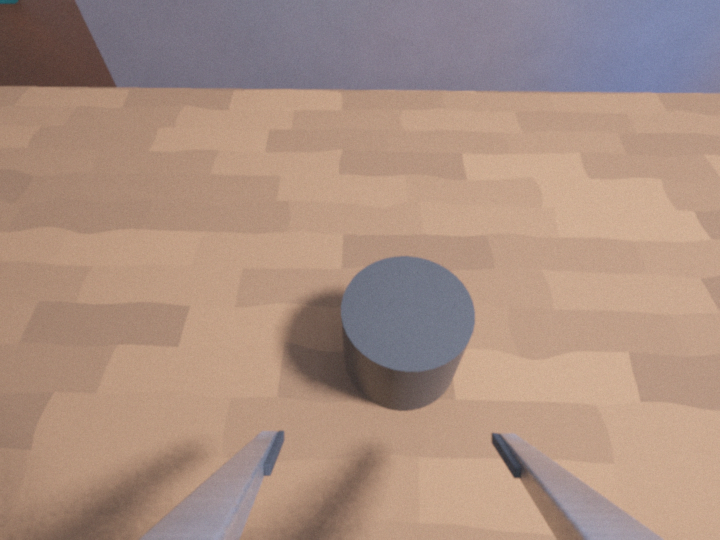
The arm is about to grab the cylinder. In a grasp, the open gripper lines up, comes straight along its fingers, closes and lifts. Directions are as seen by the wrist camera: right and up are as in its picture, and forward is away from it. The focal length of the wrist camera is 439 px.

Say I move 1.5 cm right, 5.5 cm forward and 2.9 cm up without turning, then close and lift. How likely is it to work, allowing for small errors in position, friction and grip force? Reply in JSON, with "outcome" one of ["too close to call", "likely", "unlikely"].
{"outcome": "likely"}

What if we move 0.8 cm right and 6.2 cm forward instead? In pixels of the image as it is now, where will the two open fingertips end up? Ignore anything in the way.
(320, 391) and (472, 392)
